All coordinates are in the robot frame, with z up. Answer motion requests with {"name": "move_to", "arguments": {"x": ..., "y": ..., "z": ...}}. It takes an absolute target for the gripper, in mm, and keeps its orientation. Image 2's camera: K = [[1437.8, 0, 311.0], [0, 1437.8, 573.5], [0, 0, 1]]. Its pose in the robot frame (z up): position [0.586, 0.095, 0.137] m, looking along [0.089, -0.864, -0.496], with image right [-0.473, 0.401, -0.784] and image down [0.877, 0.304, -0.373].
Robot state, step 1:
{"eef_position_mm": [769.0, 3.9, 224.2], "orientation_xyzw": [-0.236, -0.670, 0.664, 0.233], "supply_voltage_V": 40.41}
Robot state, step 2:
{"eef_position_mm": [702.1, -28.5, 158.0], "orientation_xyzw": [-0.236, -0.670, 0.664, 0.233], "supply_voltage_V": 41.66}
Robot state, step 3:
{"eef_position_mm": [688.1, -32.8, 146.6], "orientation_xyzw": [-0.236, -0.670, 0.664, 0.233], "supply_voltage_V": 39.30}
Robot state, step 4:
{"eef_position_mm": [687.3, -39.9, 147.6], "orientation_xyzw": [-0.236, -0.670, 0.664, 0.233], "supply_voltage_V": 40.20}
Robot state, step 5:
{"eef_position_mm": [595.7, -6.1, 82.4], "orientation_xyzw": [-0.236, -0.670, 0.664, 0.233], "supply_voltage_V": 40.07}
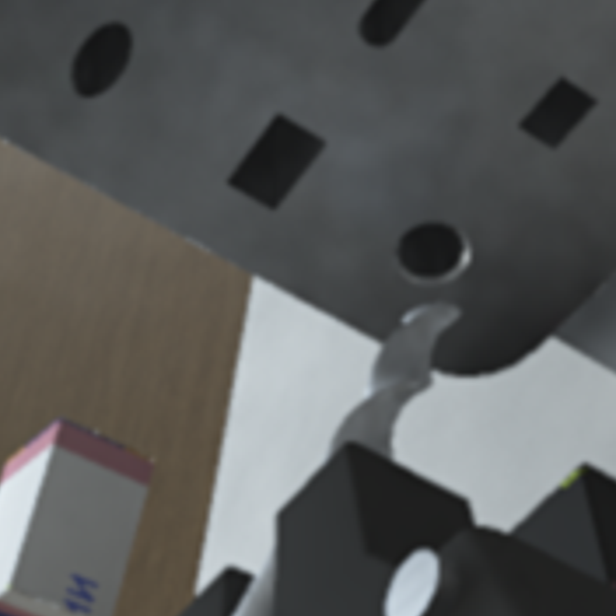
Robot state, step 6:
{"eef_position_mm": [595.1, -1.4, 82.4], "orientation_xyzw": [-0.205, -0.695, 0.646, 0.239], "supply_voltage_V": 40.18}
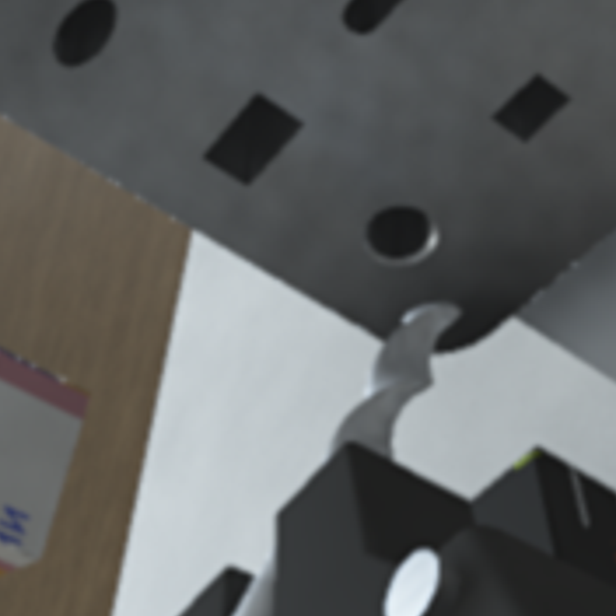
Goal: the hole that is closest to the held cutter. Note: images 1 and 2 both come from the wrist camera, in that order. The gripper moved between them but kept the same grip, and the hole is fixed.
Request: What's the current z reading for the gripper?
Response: 82.4
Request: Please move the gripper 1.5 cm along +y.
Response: {"name": "move_to", "arguments": {"x": 595.1, "y": 13.6, "z": 82.4}}
